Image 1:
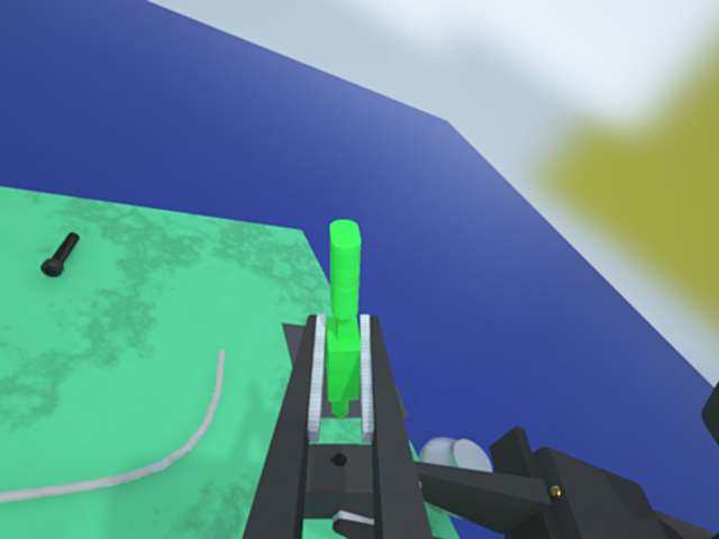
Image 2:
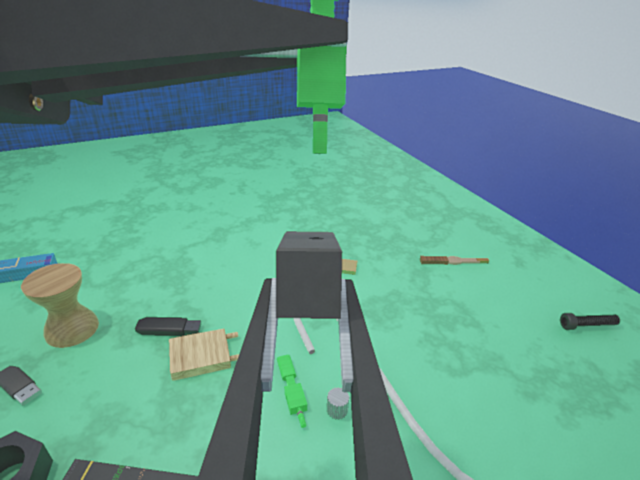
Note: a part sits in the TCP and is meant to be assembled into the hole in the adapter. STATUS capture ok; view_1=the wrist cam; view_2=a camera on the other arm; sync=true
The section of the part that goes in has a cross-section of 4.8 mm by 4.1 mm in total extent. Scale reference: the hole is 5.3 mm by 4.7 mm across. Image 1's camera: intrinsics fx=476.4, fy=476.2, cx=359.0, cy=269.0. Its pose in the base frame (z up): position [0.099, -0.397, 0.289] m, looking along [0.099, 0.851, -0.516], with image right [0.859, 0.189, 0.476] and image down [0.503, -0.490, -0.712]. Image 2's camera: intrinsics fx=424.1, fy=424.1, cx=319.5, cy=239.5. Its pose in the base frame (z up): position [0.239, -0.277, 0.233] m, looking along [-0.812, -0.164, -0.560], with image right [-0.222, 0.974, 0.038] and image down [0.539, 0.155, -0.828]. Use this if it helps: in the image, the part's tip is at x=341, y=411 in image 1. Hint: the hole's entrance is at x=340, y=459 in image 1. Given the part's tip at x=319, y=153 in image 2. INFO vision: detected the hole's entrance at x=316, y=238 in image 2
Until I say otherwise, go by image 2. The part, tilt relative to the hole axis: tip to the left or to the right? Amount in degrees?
0°
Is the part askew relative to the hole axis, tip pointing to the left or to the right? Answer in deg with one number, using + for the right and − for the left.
0
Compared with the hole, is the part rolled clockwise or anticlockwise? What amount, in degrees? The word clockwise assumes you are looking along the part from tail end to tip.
Anticlockwise, 6°
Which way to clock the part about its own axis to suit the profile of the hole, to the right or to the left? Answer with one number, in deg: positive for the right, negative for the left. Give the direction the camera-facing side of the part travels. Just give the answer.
-6
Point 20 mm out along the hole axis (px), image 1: x=340, y=421
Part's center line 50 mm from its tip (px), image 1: x=344, y=275
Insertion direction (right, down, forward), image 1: [-0.04, 0.80, 0.60]
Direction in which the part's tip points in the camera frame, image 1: [-0.04, 0.80, 0.60]
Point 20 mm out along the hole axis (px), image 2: x=317, y=168
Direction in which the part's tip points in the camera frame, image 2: [-0.02, 0.99, 0.13]
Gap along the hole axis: 24.1 mm
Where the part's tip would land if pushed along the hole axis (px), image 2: x=318, y=238
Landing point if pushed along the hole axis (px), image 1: x=340, y=458
